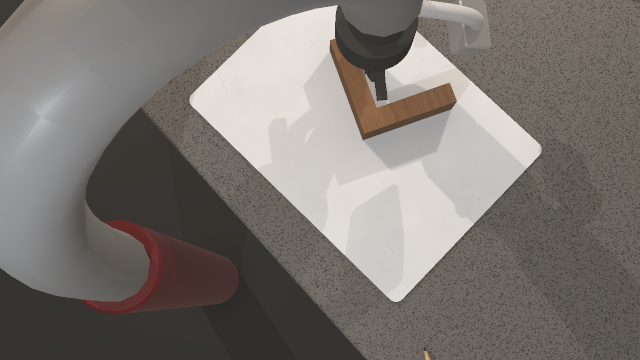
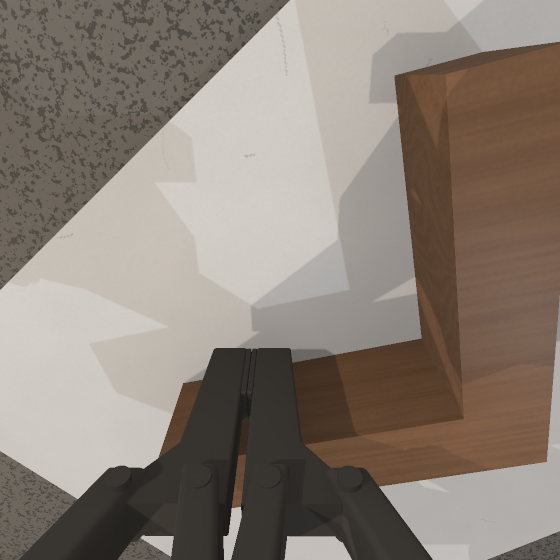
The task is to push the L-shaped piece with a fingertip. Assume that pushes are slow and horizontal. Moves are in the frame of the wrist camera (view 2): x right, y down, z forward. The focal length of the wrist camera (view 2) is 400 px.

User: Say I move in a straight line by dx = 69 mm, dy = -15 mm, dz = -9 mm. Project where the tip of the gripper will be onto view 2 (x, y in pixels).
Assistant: (506, 311)

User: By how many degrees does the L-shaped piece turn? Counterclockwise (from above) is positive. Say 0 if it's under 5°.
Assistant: 0

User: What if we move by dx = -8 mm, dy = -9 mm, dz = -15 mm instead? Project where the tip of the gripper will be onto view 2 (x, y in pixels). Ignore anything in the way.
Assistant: (218, 337)

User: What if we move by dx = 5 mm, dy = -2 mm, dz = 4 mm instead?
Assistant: (270, 353)
